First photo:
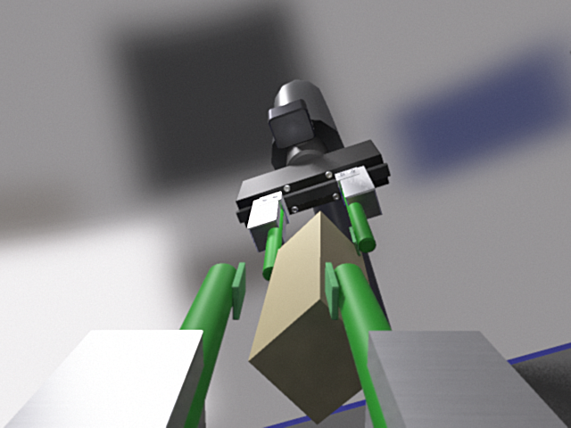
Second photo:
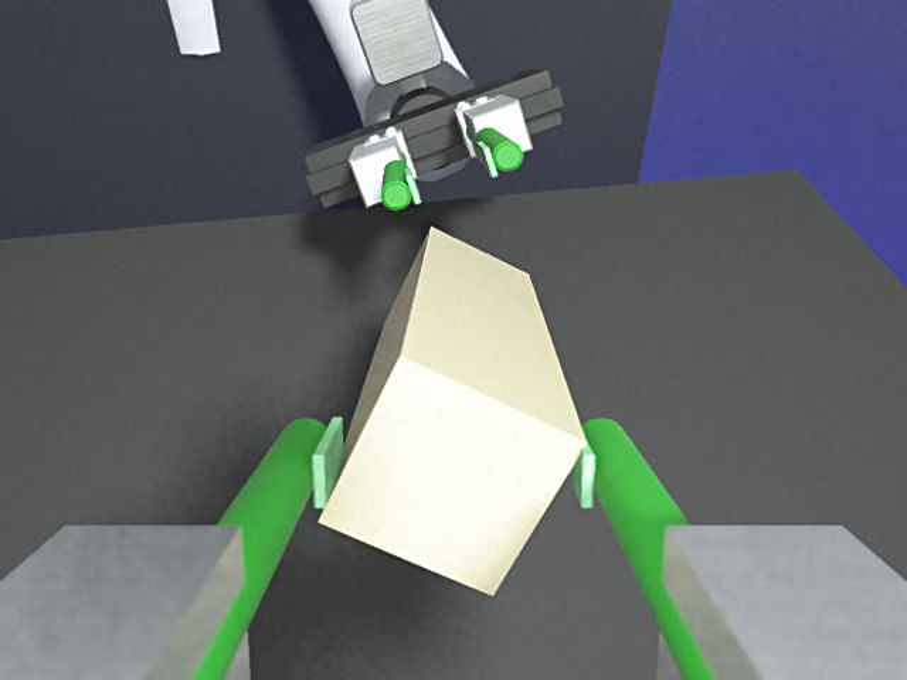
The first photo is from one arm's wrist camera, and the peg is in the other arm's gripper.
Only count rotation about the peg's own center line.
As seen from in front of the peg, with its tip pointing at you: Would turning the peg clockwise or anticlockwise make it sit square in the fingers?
Clockwise
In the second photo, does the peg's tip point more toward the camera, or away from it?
Away
